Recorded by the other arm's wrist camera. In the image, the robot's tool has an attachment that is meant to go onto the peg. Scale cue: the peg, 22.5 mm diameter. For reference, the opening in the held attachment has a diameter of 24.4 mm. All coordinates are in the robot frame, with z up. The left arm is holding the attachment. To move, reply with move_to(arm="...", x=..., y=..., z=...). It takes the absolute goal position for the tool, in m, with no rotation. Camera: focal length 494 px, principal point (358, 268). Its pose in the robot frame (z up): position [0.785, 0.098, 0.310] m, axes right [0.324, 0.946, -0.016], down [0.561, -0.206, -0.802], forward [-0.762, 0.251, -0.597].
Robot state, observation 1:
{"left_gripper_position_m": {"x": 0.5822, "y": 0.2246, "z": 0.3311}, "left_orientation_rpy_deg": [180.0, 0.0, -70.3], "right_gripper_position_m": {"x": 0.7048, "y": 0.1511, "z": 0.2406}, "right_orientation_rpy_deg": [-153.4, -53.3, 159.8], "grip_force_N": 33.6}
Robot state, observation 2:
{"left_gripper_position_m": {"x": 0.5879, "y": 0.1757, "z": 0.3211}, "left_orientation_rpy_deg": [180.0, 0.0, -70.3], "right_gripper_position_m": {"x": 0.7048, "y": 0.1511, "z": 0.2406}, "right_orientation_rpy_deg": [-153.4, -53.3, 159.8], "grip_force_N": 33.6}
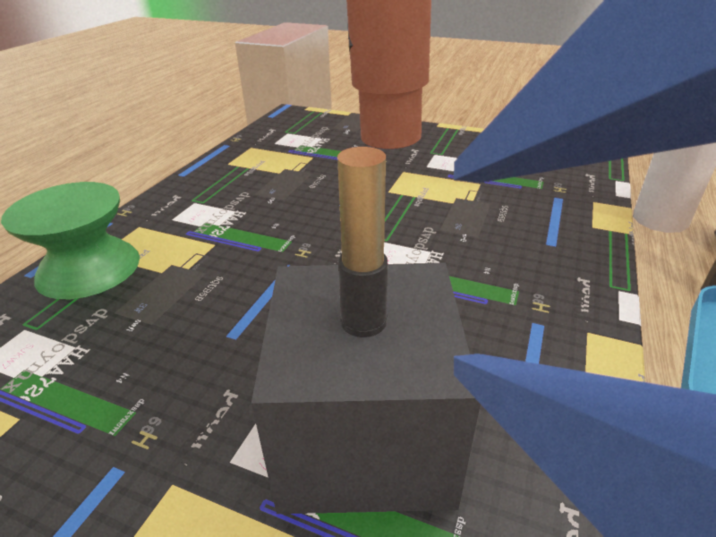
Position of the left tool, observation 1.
{"x": 0.5822, "y": 0.2246, "z": 0.3311}
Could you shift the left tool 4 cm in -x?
move_to(arm="left", x=0.5479, y=0.1757, z=0.3211)
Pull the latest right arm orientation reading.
[-153.4, -53.3, 159.8]
